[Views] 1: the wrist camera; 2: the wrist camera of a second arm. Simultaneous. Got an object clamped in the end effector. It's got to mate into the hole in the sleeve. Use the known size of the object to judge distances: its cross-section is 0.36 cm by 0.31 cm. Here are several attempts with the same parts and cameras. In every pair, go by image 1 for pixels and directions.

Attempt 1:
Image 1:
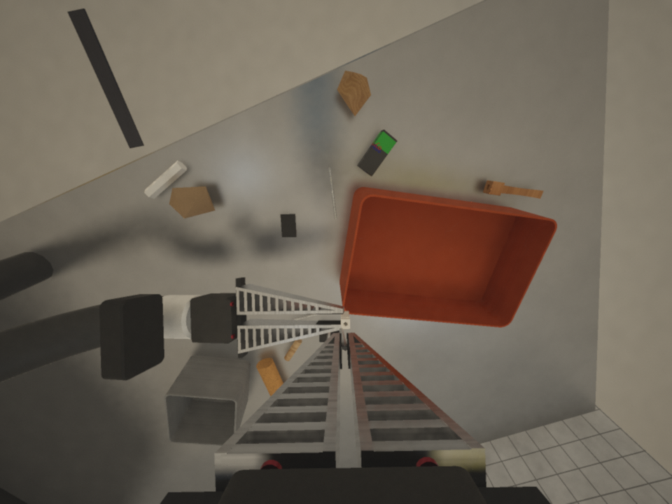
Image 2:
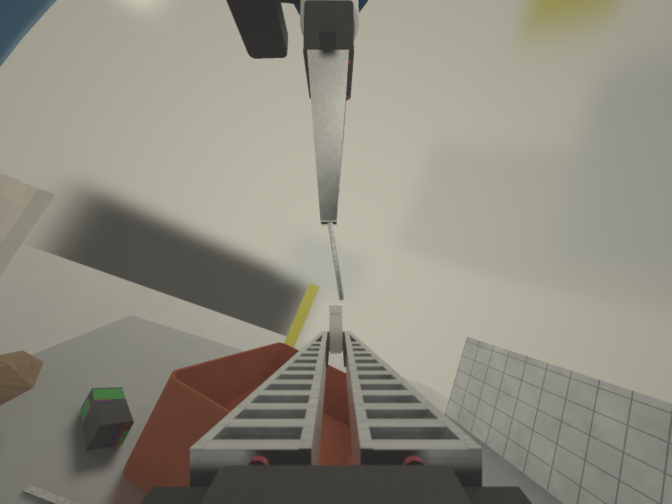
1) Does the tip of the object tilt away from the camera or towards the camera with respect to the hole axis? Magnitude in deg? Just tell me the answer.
9° away
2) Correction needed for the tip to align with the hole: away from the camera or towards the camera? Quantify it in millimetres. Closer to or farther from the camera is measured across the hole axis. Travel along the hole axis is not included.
4.0 mm towards
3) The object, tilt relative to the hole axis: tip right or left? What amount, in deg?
2° left

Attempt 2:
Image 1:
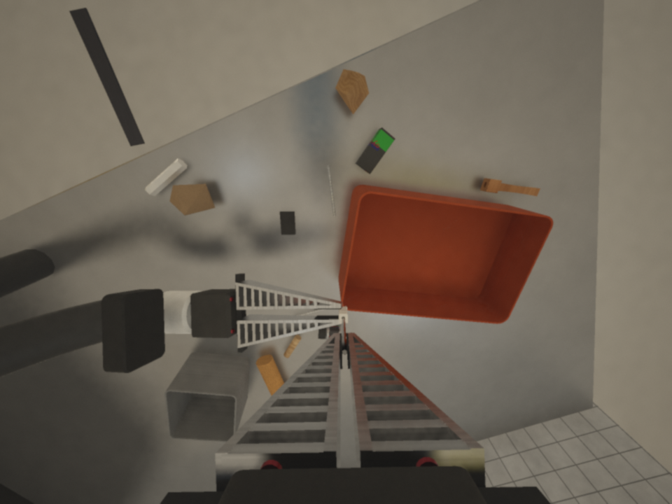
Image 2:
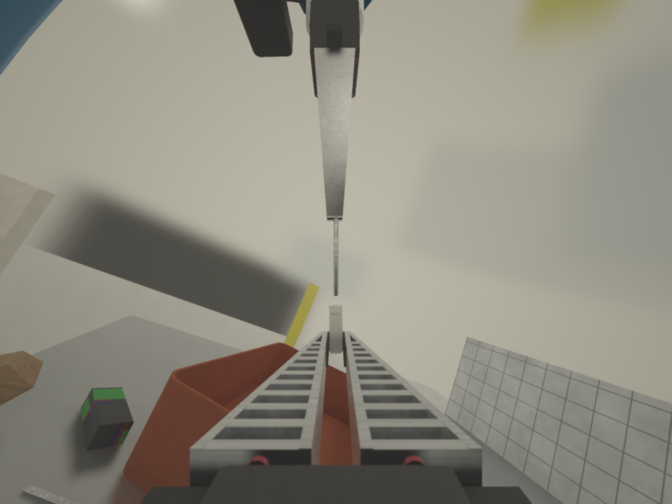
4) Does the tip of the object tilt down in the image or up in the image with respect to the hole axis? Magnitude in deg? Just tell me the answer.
0°
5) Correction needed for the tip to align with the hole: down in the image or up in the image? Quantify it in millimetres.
0.0 mm
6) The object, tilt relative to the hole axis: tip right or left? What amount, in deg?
0°

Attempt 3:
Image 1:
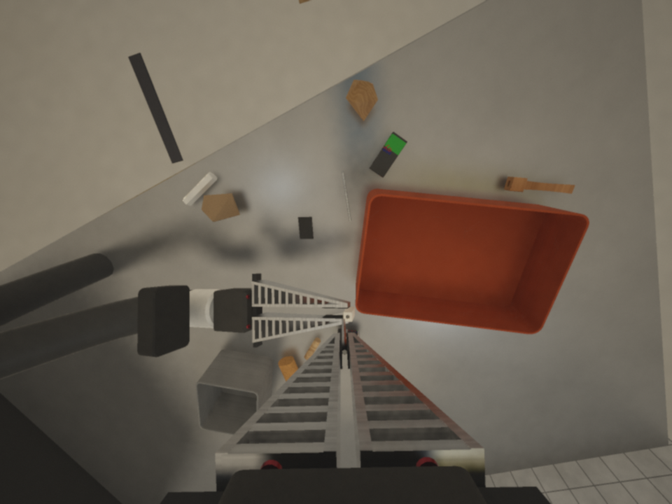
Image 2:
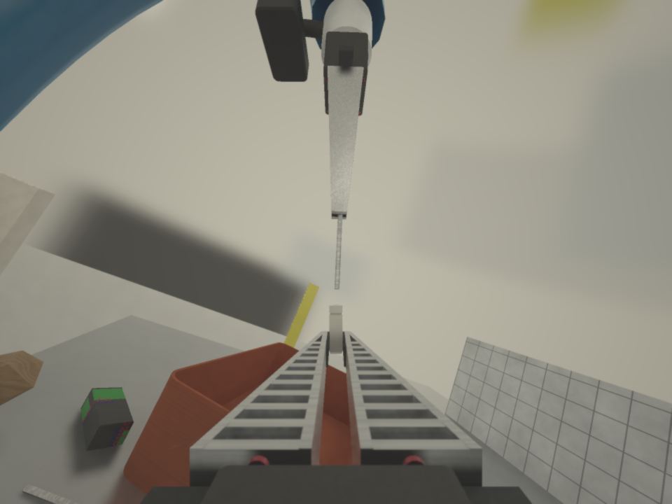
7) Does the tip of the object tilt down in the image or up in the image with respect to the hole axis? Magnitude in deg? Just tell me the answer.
2° up
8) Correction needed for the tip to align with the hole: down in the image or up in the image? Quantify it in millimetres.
0.7 mm up
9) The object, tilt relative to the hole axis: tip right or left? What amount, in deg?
8° left

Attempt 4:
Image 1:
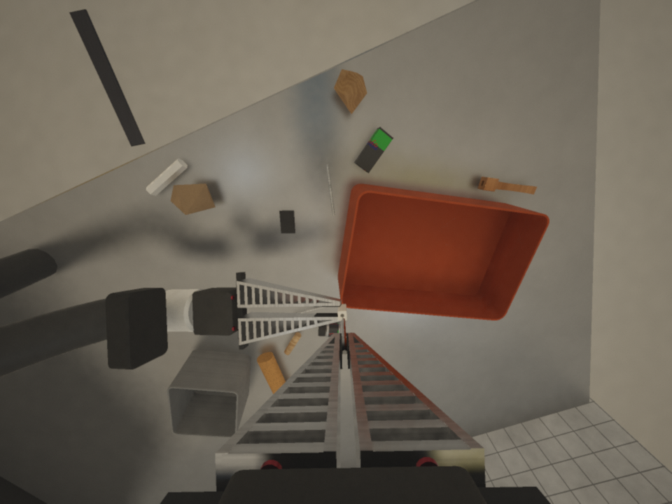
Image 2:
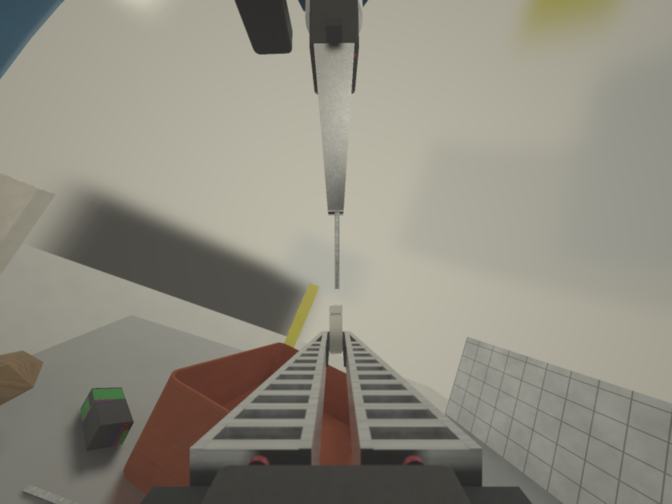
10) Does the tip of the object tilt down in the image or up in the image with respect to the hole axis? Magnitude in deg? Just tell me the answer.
0°
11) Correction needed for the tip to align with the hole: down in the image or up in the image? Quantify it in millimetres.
0.7 mm up
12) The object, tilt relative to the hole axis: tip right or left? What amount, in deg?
0°

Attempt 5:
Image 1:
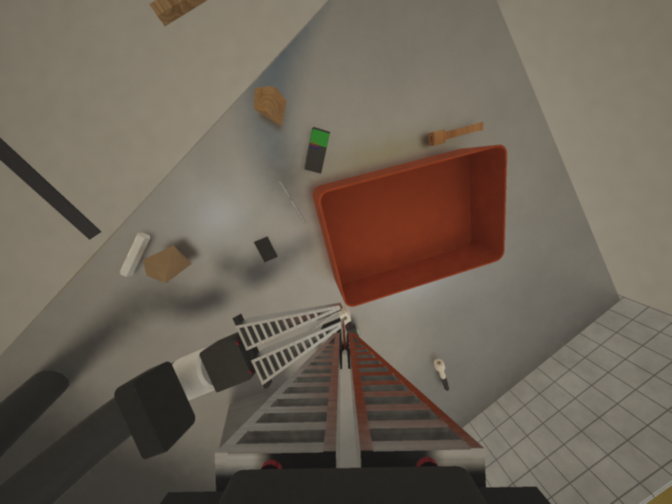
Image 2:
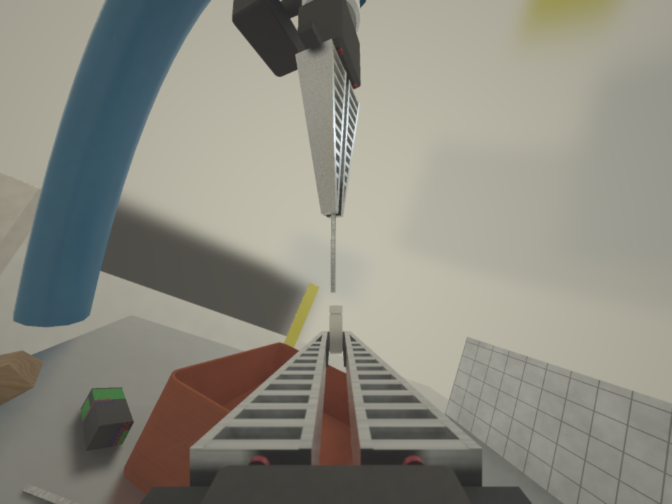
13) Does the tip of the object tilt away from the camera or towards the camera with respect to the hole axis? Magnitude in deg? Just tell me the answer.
0°
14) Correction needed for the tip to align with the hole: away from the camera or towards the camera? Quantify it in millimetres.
1.0 mm away
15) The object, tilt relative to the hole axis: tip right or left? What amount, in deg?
1° left
